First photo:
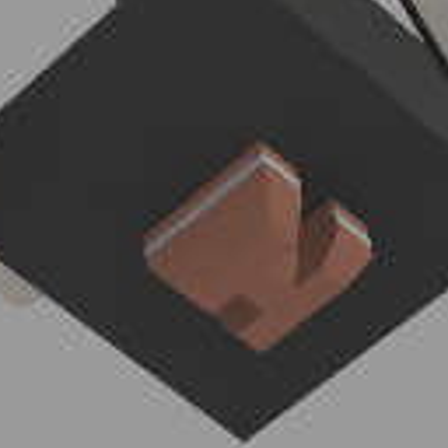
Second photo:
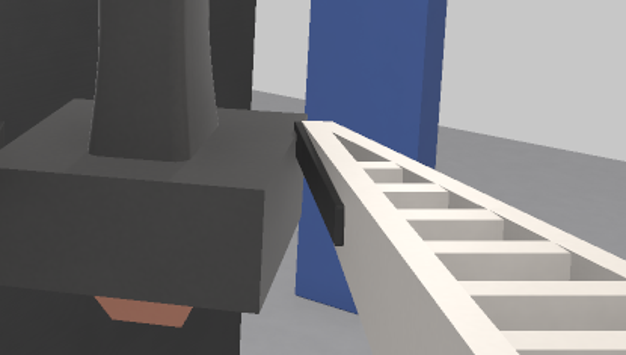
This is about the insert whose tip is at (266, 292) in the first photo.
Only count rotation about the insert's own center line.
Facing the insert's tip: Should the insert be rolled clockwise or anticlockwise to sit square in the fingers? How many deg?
Clockwise, 15.3°
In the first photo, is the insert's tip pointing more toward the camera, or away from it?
Toward
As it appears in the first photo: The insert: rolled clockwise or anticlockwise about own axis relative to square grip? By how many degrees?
Anticlockwise, 15.3°
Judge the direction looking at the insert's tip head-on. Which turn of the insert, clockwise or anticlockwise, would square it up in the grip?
Clockwise
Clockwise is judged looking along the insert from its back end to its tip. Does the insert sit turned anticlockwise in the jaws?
No
